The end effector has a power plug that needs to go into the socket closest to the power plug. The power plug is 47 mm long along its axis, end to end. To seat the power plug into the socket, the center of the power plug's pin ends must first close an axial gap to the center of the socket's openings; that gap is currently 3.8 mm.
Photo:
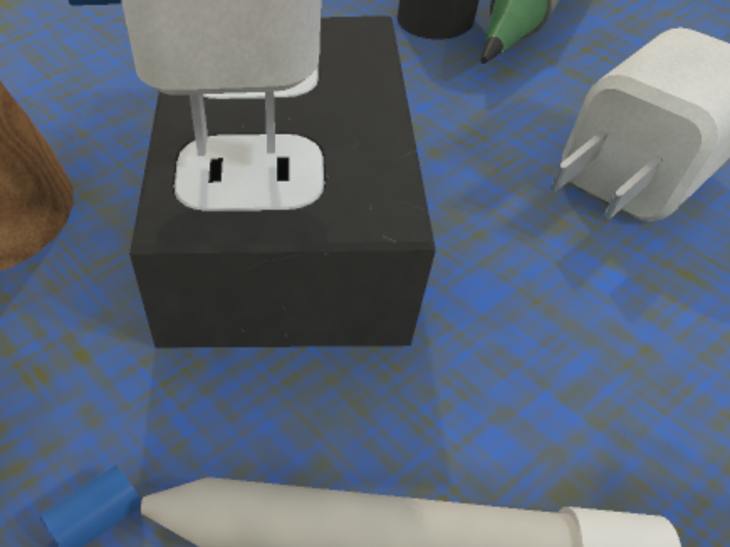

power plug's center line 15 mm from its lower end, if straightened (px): x=231, y=65
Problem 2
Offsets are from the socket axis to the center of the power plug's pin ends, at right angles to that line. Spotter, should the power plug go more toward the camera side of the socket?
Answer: Yes
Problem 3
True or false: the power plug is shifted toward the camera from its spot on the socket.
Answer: False
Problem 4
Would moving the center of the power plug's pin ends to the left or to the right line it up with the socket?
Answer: right
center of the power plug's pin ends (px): x=236, y=145
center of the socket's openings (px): x=249, y=169
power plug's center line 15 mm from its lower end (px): x=230, y=65
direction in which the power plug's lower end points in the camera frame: [0.04, 0.55, 0.84]
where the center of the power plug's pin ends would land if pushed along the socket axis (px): x=238, y=162
